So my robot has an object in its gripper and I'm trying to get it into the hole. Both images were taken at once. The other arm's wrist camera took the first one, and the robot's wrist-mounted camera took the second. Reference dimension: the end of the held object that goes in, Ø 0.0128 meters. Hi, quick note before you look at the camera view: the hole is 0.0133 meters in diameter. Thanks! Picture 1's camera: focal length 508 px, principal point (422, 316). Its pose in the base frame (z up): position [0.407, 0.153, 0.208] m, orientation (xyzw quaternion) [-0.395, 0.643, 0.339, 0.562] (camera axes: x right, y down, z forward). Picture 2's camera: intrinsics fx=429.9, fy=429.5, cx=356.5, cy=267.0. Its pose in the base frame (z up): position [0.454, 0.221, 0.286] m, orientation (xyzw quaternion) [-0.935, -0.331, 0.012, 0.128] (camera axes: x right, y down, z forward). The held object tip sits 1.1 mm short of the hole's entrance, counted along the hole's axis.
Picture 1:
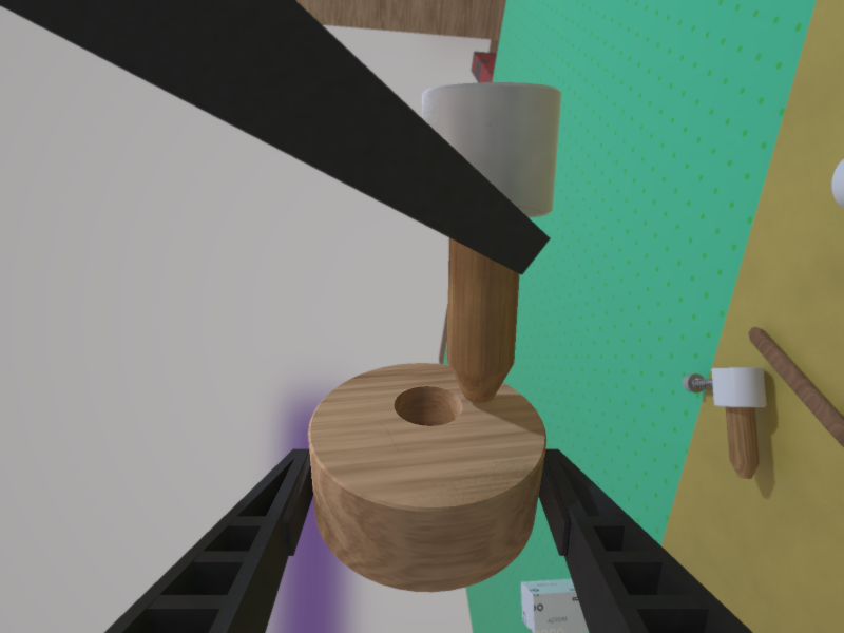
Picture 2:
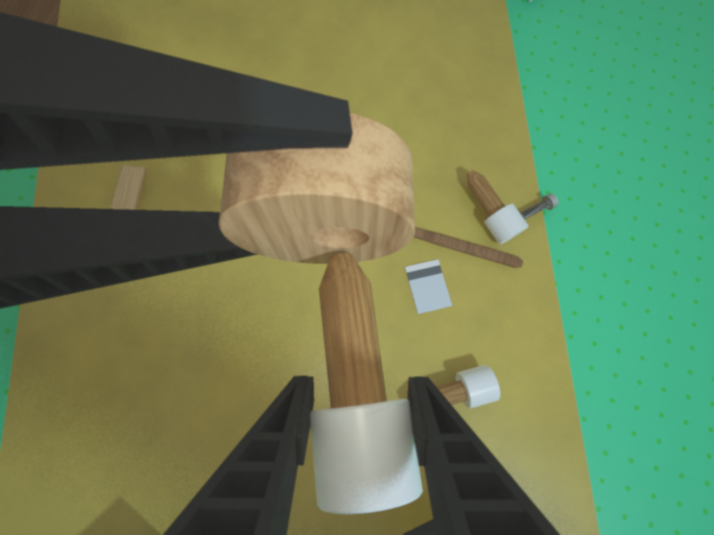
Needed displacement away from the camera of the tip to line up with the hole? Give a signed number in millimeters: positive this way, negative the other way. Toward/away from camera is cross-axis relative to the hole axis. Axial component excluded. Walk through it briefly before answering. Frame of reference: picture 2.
Picture 2: tip at (341, 256), hole at (340, 238)
Picture 1: tip at (478, 396), hole at (428, 404)
Let g be the gap along the axis, d the offset away from picture 2's camera, and s the offset to the right in picture 2
s ≈ 0.3 mm
In picture 2 it looks 4.6 mm out along the axis: 0.94 g + 0.35 d = 4.6
In picture 1 it looks 9.8 mm across the axis (right is positive): 0.98 d - 0.17 s = 9.8
Solving: g = 1.2 mm, d = 10.1 mm
Answer: -10.1

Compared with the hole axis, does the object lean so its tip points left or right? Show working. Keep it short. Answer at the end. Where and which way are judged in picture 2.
Tip at (341, 256)
50 mm back along its center line: (367, 474)
If it were straight, that would be at (337, 476)
The difference has a component of 29.9 px right
At about 4.62 px/mm, that's 29.9 / 4.62 = 6.5 mm
Its tail end leans asin(6.5 / 50) = 7° that way, so its tip points left
Answer: left
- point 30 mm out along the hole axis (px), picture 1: (433, 256)
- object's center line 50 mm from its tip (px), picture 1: (489, 122)
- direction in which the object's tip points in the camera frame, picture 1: [0.00, 0.95, 0.30]
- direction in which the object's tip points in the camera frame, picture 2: [-0.12, -0.95, 0.28]
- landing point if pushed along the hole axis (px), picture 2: (341, 252)
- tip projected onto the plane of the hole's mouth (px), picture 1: (478, 400)
